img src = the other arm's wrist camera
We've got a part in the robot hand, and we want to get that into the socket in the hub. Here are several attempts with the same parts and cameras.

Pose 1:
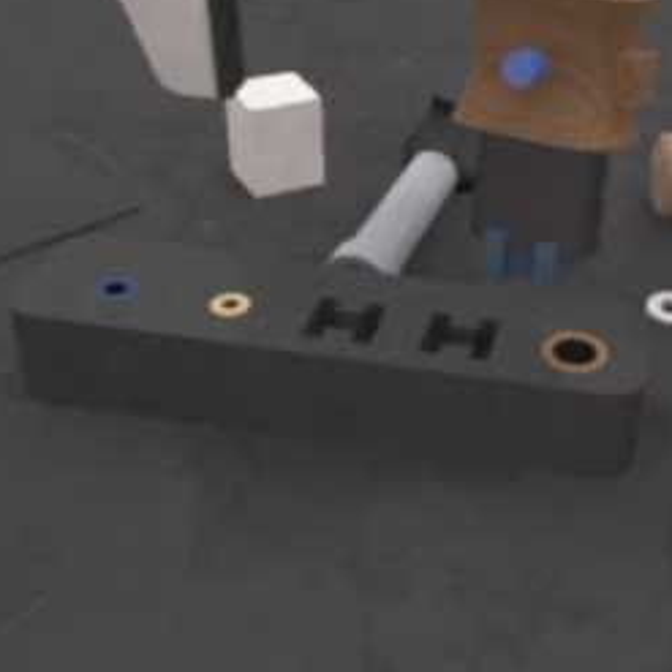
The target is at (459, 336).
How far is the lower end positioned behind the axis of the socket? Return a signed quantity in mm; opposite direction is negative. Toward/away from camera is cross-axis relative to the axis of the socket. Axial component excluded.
-16.6

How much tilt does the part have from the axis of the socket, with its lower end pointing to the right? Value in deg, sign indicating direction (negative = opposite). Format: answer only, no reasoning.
-2

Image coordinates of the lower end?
(530, 276)

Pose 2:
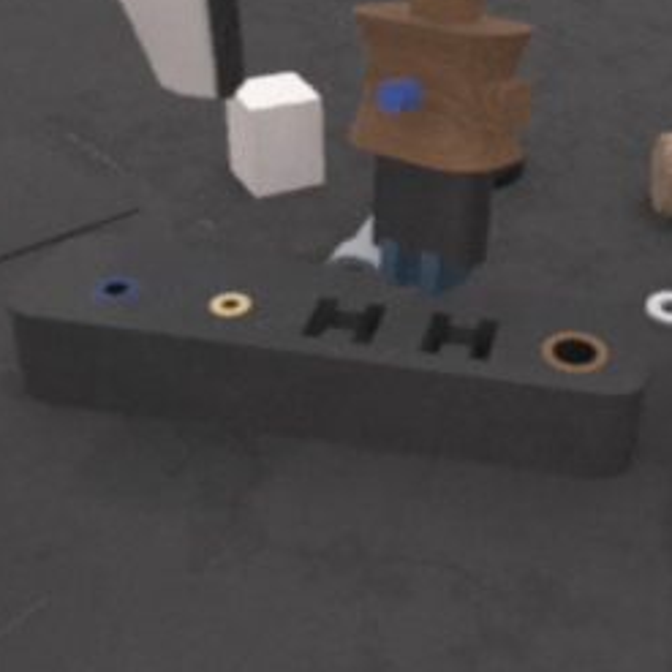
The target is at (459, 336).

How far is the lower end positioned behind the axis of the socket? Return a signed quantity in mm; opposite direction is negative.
3.9

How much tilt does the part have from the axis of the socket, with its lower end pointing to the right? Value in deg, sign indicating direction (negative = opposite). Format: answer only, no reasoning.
-2

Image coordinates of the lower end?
(426, 283)

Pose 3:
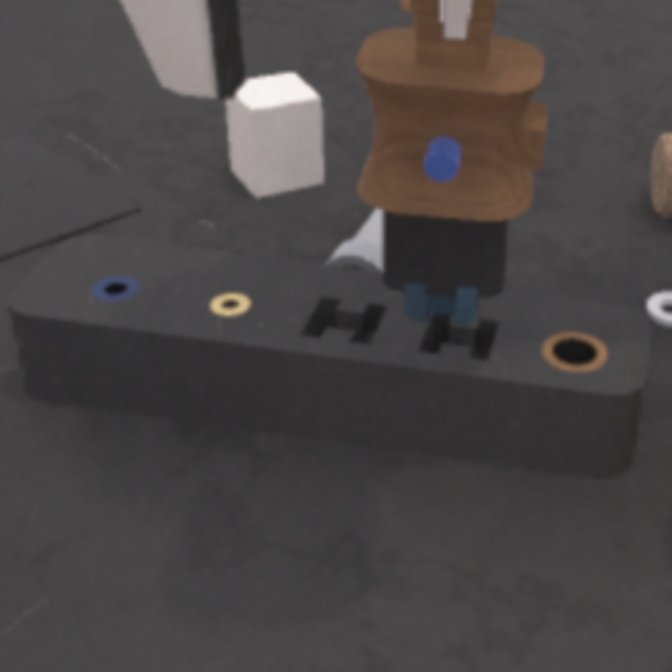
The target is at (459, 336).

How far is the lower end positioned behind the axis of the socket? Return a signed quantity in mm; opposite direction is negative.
-2.4

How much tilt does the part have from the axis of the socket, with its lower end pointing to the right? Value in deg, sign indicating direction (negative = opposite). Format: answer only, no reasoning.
0

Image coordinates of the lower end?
(443, 307)

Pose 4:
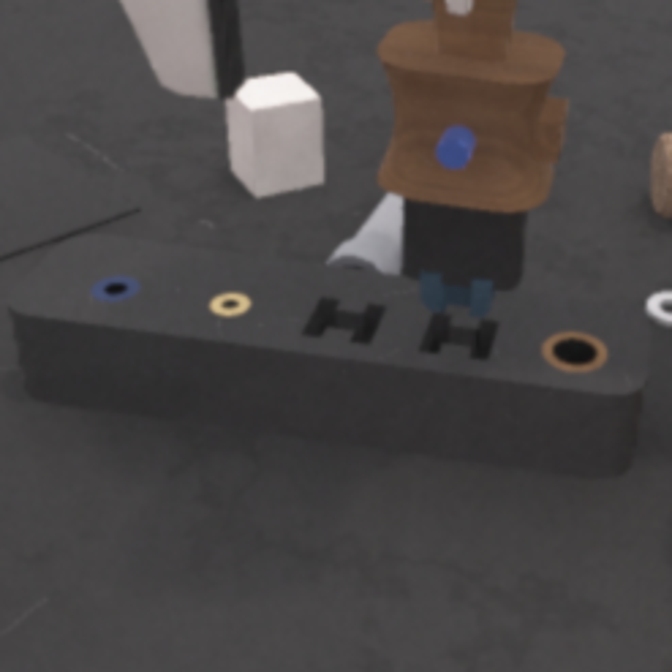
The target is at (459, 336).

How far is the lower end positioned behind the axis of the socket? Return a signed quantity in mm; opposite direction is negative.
0.0

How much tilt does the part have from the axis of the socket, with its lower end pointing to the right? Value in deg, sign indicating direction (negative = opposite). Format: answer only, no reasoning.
0

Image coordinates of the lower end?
(461, 299)

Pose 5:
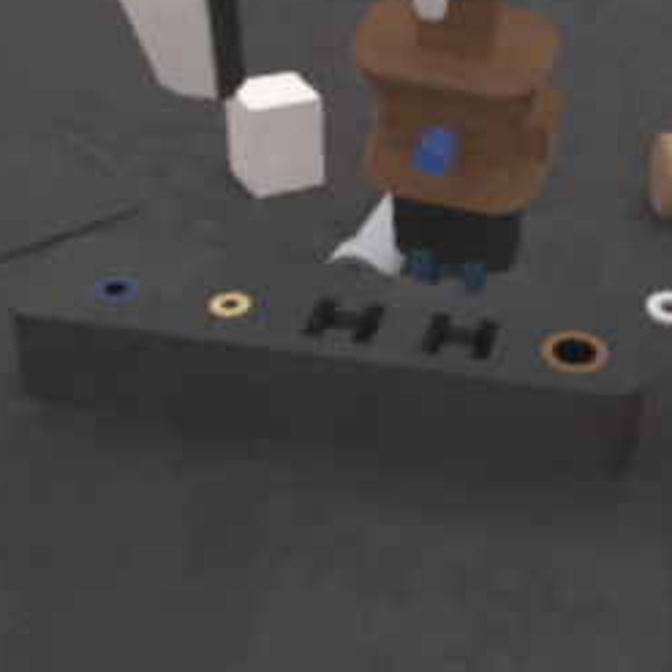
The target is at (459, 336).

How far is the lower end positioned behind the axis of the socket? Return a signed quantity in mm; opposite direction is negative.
-3.9

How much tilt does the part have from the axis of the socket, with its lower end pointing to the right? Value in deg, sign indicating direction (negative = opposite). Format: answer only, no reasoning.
2

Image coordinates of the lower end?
(457, 269)

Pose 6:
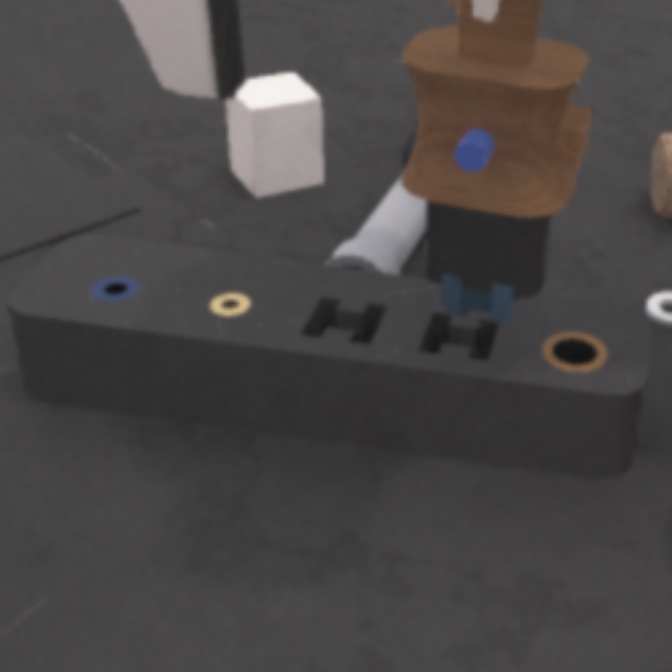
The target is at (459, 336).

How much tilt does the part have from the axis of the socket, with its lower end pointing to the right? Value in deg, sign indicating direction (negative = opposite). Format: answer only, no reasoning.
0

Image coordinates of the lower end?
(483, 305)

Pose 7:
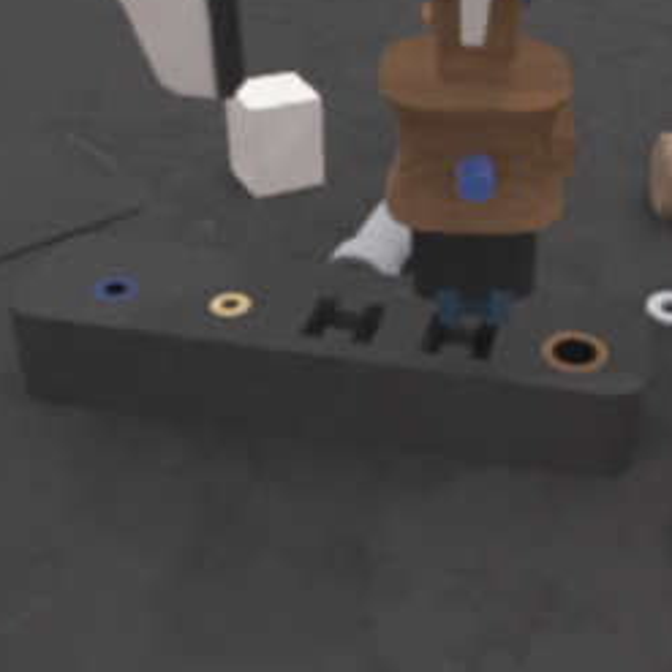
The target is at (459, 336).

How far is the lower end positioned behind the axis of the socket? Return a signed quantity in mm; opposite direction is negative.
-4.8

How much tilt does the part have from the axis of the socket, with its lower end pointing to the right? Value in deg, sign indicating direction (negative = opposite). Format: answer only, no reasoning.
2

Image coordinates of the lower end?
(473, 307)

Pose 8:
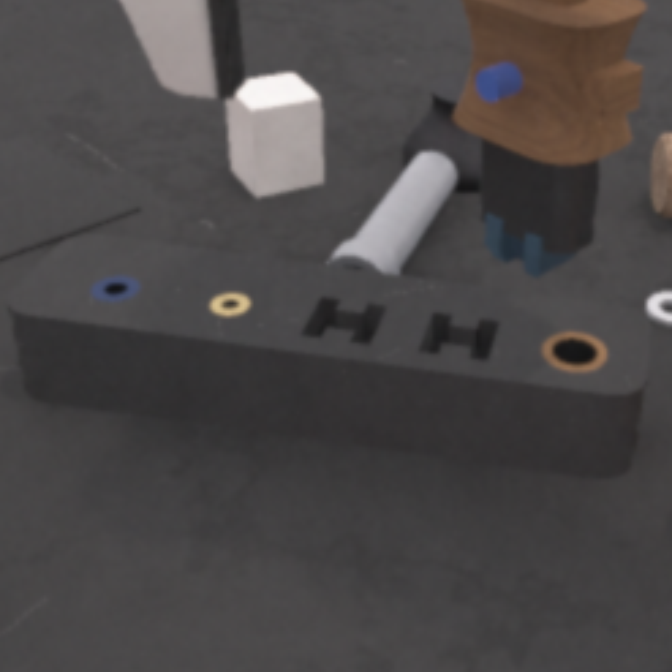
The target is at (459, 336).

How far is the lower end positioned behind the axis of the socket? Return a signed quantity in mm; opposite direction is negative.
0.2

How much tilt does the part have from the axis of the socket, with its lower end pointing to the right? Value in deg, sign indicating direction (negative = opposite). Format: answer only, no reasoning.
1

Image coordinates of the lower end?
(533, 258)
